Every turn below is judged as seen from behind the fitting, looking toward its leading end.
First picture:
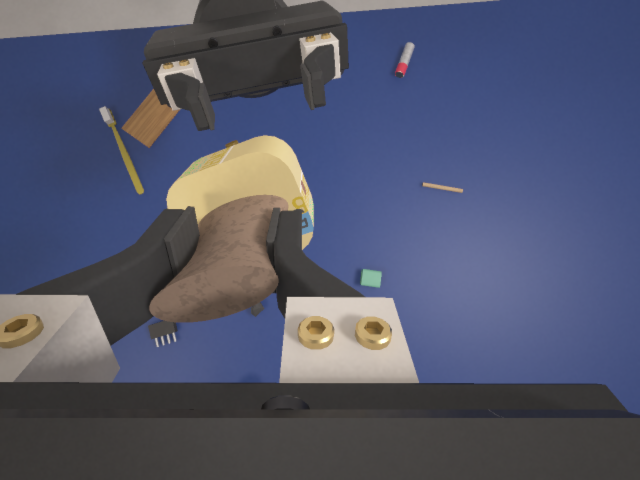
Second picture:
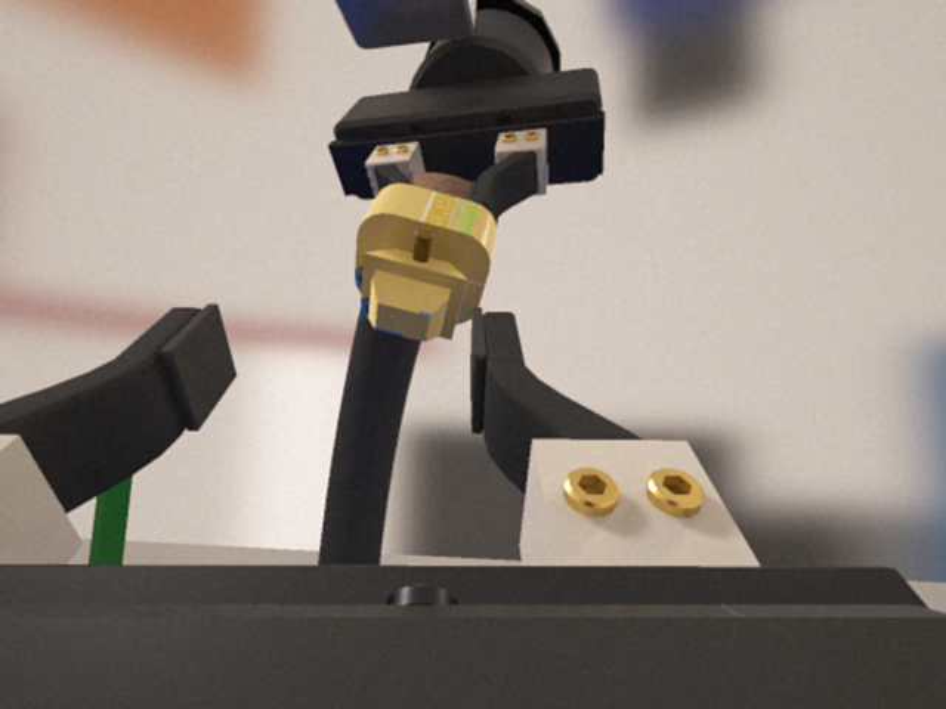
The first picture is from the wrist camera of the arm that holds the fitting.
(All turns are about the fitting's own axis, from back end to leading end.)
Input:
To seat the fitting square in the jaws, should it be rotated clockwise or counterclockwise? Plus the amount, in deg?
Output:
Clockwise, 21°
